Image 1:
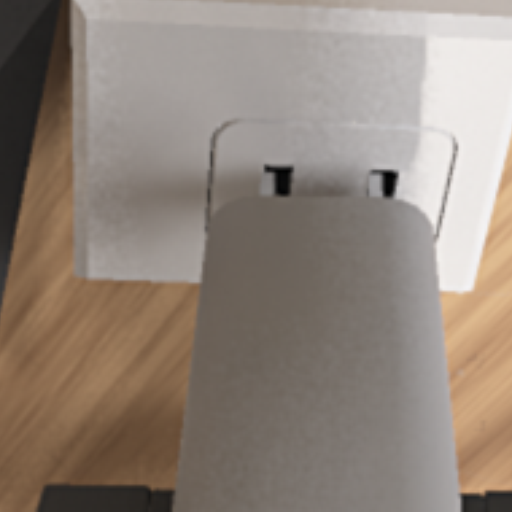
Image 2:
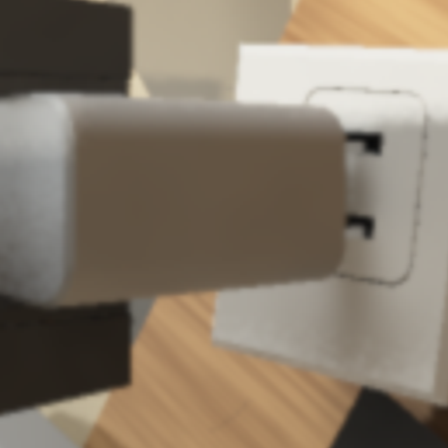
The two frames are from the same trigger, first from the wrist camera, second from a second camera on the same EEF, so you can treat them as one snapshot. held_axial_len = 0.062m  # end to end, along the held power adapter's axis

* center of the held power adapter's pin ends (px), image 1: (321, 191)
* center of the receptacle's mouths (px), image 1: (328, 191)
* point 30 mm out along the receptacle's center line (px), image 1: (339, 417)
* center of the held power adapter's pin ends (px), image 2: (348, 189)
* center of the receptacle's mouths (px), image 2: (356, 183)
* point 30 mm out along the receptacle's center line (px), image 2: (231, 177)
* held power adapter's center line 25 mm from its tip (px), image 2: (230, 193)
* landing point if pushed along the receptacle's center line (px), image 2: (351, 190)
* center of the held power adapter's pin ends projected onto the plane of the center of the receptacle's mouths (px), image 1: (320, 186)

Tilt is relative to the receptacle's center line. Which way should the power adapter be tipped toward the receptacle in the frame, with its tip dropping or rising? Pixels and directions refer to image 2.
dropping

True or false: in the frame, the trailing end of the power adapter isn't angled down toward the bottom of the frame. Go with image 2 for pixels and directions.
False

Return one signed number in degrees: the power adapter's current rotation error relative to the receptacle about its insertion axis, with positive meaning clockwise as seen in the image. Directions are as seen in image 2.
-5

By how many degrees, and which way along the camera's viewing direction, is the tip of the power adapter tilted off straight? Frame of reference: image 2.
7° toward the camera

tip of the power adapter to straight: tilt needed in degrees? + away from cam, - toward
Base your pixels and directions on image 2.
+7°

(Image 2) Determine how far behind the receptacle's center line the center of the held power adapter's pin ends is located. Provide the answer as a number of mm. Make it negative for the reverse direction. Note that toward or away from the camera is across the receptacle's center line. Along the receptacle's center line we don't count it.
0.9

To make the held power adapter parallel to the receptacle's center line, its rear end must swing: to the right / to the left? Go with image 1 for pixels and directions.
right

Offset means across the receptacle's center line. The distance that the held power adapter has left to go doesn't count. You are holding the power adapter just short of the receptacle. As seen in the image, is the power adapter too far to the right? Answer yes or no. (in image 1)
No
